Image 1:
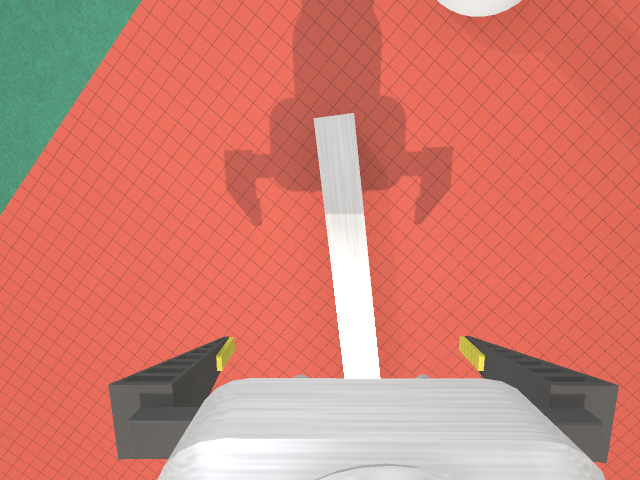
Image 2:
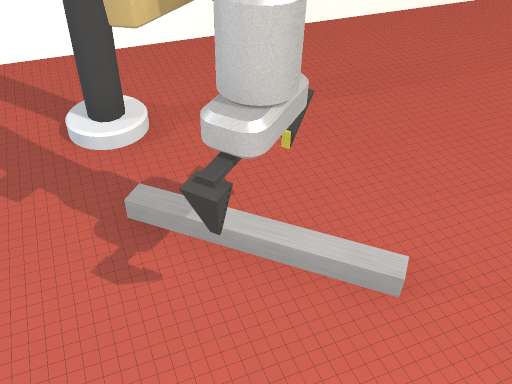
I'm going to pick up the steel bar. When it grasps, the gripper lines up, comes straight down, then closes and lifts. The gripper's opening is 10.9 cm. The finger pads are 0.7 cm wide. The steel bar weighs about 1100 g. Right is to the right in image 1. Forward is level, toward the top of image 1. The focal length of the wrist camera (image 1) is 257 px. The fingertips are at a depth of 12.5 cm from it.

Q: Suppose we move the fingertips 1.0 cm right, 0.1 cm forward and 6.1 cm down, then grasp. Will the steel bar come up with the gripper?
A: Yes
